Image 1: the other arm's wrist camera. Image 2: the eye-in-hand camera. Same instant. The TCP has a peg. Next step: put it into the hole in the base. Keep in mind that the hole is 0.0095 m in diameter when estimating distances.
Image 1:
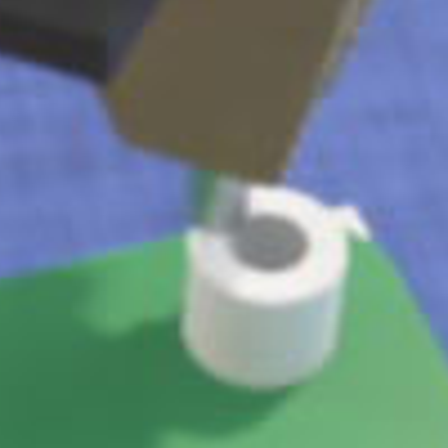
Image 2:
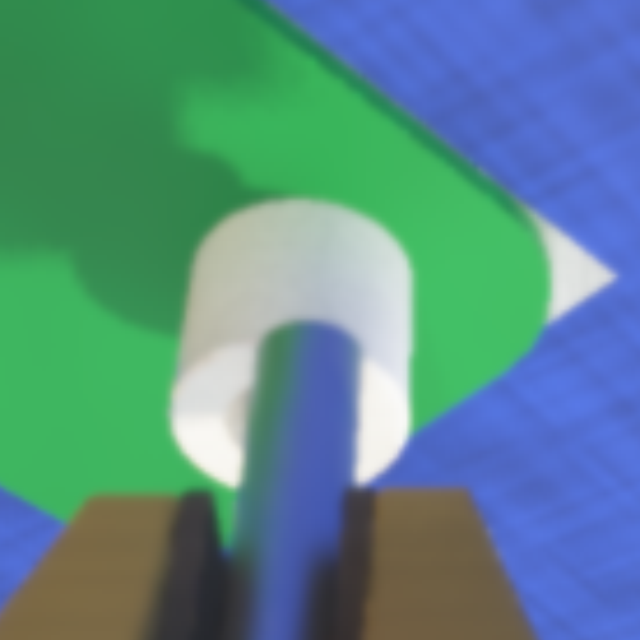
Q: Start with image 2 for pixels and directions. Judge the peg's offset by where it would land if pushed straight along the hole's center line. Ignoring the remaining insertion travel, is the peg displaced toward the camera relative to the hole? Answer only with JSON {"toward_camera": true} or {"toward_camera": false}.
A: {"toward_camera": true}

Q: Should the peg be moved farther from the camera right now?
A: Yes
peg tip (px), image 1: [217, 209]
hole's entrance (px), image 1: [268, 242]
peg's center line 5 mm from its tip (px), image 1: [219, 178]
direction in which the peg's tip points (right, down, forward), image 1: [0.03, 0.68, 0.74]
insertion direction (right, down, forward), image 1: [0.01, 0.68, 0.74]
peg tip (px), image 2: [310, 359]
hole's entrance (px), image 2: [288, 424]
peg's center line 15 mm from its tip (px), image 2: [293, 529]
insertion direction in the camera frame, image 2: [-0.02, -0.63, 0.78]
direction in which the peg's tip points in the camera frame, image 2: [-0.01, -0.61, 0.79]
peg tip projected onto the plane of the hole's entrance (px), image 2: [310, 357]
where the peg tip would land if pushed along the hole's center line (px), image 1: [217, 210]
